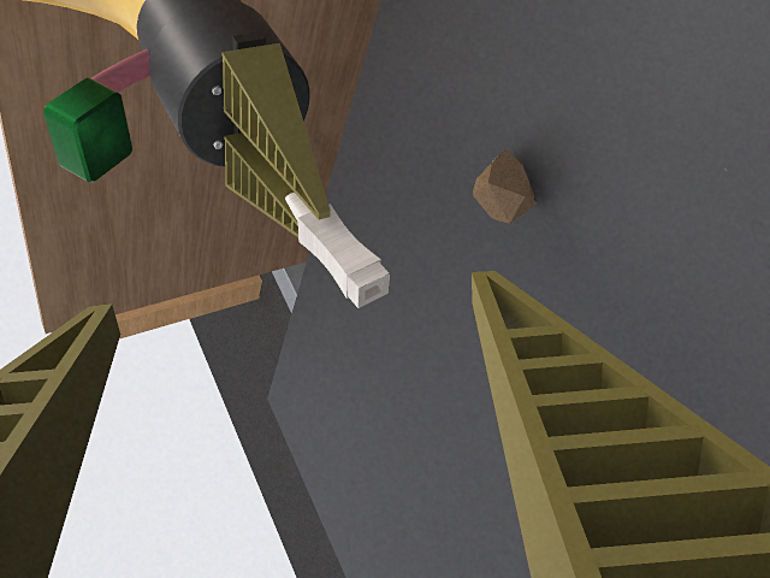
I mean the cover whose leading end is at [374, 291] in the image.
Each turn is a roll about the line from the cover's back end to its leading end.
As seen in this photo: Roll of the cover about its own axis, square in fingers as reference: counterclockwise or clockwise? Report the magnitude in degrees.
Counterclockwise, 5 degrees
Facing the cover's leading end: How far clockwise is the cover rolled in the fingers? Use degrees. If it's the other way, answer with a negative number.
-5
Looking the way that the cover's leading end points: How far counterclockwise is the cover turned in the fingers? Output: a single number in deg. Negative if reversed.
-5
